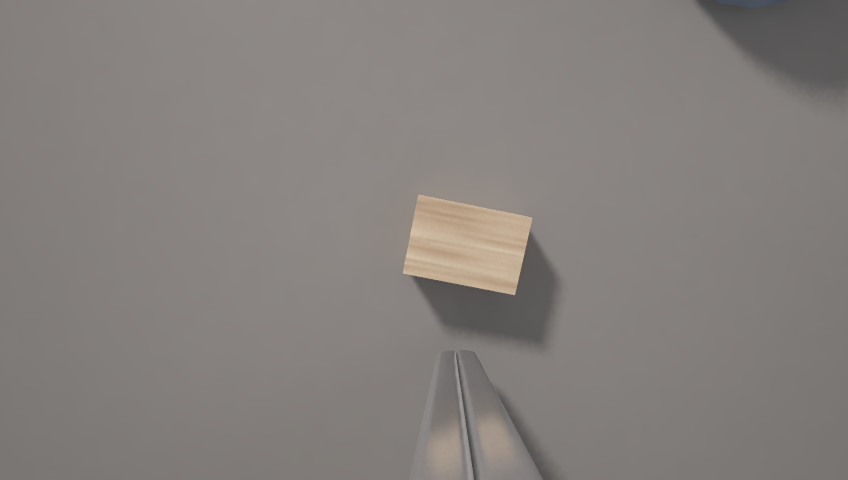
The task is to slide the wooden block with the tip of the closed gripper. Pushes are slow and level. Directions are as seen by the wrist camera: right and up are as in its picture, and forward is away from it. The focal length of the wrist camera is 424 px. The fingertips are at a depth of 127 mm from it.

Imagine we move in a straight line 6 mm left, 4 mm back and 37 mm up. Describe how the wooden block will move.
It slides, and turns clockwise by about 25° (seen from above).

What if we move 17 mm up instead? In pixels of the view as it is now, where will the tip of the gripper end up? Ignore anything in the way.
[455, 301]
